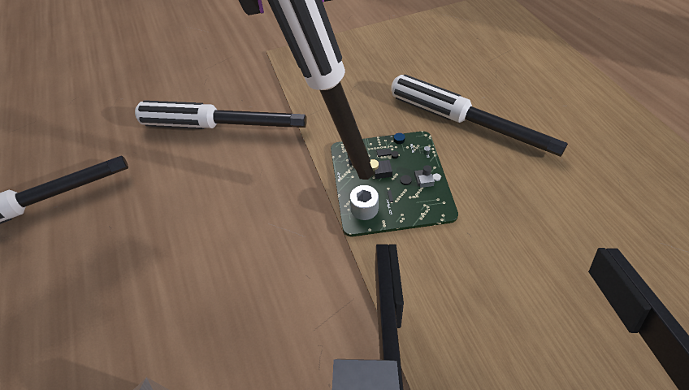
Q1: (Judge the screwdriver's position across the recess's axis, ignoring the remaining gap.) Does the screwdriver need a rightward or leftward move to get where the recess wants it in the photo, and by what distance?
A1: Leftward, 1.5 mm

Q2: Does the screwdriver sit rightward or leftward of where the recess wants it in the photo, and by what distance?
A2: Rightward, 1.5 mm

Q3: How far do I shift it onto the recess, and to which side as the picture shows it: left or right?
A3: 1.5 mm to the left

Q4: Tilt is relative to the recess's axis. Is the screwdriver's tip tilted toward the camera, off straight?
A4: No.

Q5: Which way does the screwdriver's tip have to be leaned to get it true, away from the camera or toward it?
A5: Toward

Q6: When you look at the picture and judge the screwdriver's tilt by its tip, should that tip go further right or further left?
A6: The tip should go further left.

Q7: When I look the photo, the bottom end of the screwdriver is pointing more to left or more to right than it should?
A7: right
